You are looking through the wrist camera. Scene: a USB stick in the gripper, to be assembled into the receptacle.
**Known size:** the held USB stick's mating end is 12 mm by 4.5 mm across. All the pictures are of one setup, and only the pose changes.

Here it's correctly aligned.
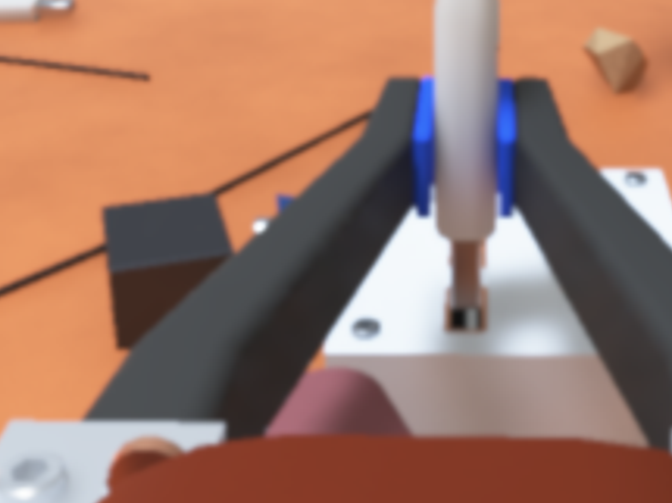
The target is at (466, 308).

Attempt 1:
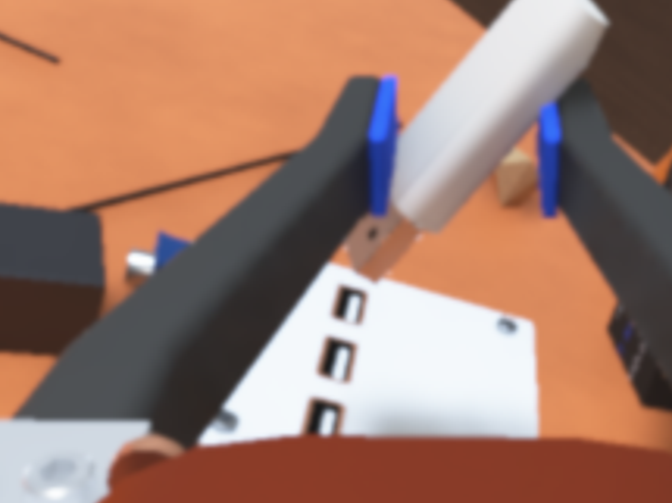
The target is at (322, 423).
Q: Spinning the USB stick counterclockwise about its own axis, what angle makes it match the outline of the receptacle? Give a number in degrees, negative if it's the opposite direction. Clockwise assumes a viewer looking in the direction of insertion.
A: -21
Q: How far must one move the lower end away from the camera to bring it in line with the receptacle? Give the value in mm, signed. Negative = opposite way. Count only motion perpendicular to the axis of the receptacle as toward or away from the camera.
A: 2.6
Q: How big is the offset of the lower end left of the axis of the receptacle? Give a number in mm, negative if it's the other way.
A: 2.8
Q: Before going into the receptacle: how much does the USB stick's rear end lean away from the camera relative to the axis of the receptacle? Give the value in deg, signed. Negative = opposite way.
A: 3
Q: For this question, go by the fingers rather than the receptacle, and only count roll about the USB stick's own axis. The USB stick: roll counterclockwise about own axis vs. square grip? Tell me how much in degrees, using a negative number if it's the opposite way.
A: 22
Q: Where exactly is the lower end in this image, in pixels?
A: (357, 256)
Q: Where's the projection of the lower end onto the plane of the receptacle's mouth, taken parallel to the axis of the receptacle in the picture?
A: (302, 428)

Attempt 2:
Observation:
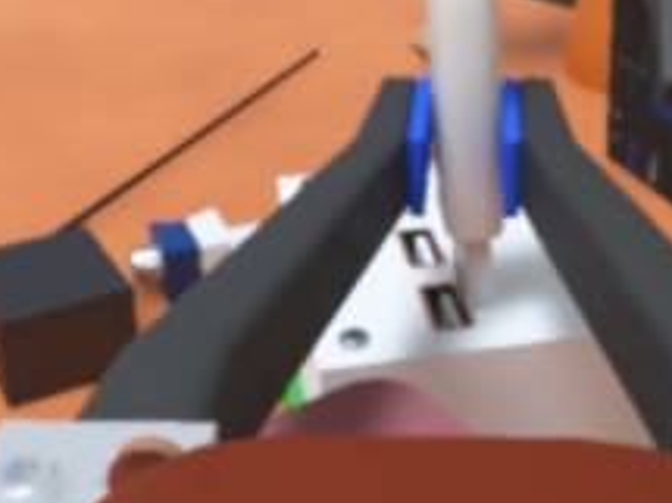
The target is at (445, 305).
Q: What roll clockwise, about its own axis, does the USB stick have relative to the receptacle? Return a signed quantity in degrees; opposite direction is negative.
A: 5
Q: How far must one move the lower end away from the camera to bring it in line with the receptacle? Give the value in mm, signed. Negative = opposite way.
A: -4.6
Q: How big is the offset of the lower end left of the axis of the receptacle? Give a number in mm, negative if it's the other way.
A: -4.2
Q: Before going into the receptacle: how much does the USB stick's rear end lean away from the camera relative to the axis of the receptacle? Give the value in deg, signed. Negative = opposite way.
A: -1
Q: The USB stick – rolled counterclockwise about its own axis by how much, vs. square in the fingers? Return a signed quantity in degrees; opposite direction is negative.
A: 9
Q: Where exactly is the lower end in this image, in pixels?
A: (473, 288)
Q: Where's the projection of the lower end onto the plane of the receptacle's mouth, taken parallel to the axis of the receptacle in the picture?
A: (473, 290)

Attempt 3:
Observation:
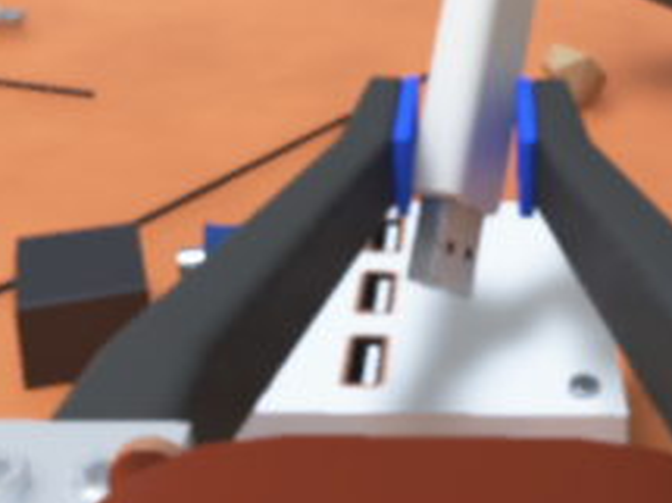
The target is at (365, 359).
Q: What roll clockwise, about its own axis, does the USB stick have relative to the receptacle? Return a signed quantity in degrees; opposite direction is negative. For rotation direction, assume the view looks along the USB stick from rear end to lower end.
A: 31
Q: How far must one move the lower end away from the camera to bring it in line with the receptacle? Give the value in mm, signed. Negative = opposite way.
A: 2.2
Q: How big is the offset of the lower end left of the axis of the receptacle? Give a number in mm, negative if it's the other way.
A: -10.5
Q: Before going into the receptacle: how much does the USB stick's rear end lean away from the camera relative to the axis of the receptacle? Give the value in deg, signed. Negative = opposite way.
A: 33
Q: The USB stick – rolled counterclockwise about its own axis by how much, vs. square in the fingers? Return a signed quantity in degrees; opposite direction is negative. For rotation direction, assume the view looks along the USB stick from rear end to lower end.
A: -28
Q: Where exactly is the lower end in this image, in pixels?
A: (438, 289)
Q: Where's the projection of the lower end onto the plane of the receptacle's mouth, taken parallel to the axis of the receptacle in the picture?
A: (438, 365)
